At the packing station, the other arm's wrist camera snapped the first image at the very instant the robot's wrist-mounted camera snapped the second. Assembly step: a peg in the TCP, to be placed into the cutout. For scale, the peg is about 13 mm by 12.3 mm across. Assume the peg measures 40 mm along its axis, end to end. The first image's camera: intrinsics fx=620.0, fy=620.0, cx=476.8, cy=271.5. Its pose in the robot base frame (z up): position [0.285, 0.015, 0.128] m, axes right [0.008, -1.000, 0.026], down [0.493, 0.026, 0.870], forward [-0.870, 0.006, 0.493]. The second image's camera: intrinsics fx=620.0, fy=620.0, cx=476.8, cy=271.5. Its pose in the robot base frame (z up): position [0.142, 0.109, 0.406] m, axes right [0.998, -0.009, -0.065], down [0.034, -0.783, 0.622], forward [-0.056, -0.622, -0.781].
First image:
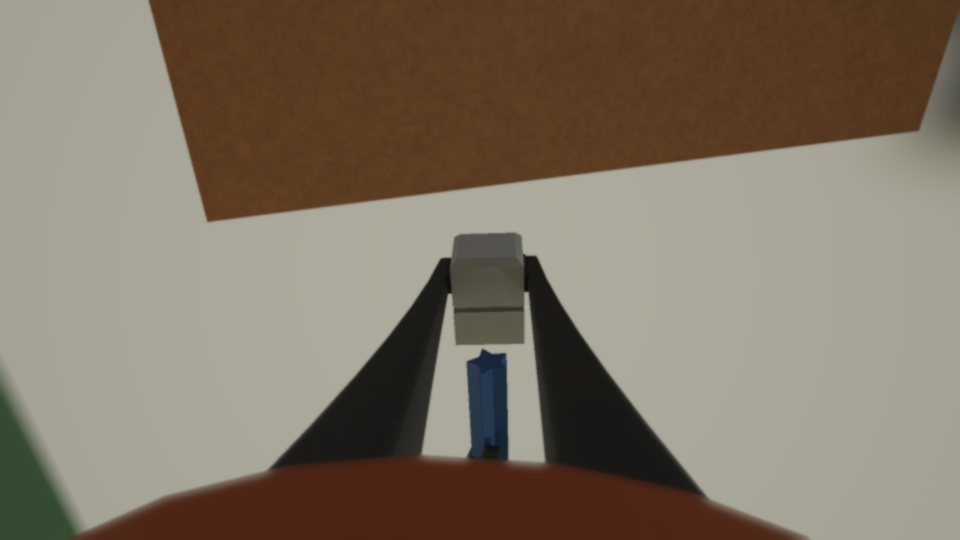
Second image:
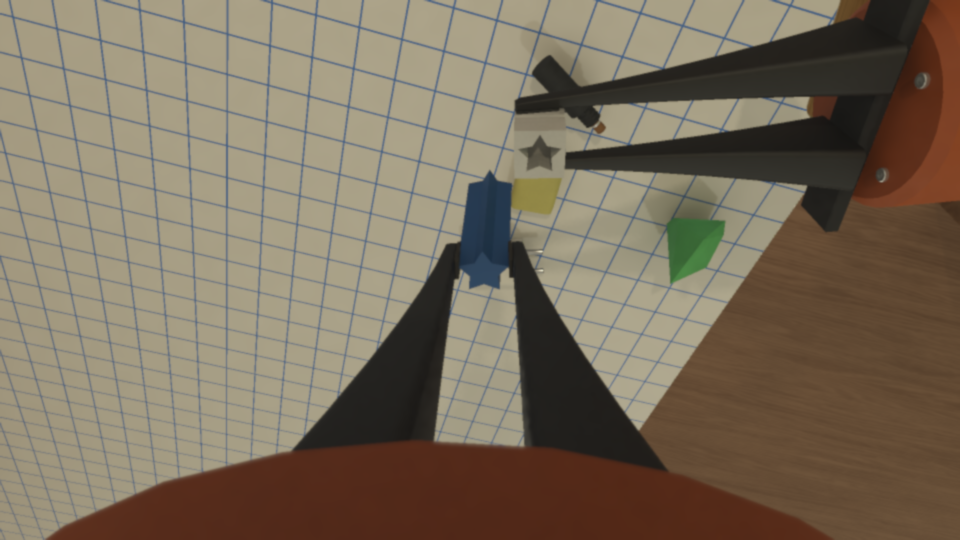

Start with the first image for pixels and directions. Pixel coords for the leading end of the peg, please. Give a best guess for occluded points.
(488, 360)
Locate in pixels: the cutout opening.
(490, 325)
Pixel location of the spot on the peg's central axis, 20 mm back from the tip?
(490, 410)
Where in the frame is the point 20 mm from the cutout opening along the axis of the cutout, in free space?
(492, 384)
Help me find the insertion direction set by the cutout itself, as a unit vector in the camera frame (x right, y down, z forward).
[-0.04, -0.87, -0.49]
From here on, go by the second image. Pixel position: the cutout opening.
(539, 155)
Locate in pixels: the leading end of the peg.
(490, 189)
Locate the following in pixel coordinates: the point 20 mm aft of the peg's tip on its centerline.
(487, 227)
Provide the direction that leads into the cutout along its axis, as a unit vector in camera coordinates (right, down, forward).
[0.06, -0.64, 0.77]
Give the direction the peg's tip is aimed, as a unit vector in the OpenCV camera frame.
[0.06, -0.63, 0.77]
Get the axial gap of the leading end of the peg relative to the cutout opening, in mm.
23
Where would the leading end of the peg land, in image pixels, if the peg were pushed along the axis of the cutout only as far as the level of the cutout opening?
(493, 151)
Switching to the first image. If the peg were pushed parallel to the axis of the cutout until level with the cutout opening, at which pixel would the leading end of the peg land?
(485, 296)
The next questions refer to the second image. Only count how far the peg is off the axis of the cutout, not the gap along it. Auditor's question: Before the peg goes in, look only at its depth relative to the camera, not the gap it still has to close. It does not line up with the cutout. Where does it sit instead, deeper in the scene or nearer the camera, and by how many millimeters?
Nearer the camera, 1 mm
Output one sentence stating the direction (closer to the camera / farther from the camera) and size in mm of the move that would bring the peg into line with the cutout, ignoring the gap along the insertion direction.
Move it 1 mm farther from the camera.
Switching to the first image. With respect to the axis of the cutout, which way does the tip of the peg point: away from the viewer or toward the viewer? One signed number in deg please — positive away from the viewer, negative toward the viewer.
0
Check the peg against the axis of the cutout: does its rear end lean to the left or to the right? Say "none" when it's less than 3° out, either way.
none
